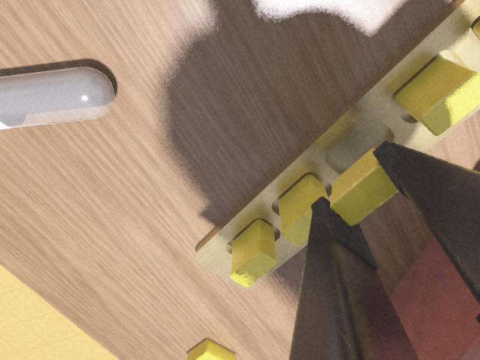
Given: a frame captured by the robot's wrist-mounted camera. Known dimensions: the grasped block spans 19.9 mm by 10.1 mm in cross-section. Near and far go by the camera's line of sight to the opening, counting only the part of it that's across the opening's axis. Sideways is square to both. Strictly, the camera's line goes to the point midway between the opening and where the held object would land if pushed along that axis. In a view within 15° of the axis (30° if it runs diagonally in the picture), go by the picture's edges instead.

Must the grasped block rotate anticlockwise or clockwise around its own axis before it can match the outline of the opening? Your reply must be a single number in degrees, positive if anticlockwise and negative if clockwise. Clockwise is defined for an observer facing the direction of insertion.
-1
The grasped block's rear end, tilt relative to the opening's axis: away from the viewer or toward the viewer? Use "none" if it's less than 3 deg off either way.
Toward
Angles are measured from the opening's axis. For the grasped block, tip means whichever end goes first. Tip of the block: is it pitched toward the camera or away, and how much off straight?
Away, 19°
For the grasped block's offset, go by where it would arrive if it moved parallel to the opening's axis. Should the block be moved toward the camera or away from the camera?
toward the camera
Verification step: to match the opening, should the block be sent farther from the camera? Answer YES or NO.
NO
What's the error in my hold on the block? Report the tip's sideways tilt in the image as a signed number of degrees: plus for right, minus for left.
6°
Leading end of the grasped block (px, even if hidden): [361, 175]
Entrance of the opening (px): [359, 148]
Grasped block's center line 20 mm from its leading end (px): [364, 194]
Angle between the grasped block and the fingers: 19 deg
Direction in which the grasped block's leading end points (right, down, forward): [0.28, -0.31, 0.91]
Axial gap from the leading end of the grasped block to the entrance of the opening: 14.8 mm
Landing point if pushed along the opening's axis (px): [351, 156]
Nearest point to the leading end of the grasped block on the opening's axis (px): [370, 167]
